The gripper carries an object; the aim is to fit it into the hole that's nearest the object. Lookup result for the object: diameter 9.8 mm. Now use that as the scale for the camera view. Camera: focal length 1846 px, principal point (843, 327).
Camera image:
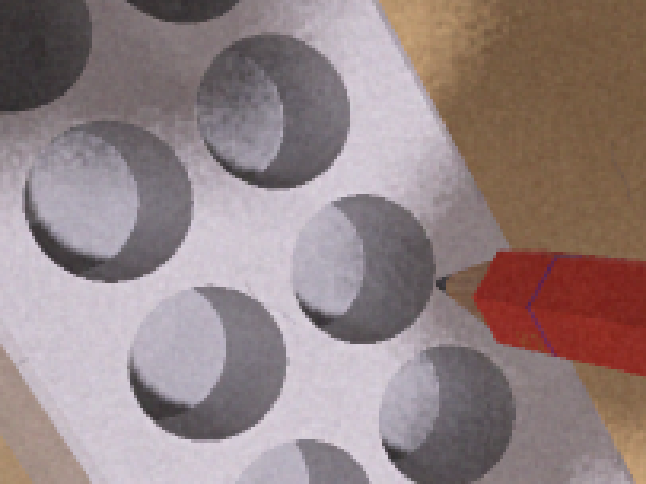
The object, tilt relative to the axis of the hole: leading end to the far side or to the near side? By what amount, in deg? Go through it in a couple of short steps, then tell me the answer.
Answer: If it were straight, the object would be seen about 23° from end-on
It's seen about 20° from end-on
Its back end leans 23 - 20 = 3° to the near side, so its leading end points to the far side
So: far side, 3°
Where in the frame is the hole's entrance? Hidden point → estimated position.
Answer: (364, 269)
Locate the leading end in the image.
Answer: (440, 283)
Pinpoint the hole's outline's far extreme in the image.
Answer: (435, 276)
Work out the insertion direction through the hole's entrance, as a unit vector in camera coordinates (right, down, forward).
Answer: [-0.57, -0.06, 0.82]
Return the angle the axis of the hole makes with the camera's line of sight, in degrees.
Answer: 20°
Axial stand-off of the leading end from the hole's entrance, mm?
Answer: 20.8 mm
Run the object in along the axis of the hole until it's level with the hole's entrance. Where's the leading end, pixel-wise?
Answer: (367, 275)
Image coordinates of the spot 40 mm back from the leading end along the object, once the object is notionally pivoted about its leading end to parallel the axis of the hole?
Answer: (626, 302)
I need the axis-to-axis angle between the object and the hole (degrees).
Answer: 3°
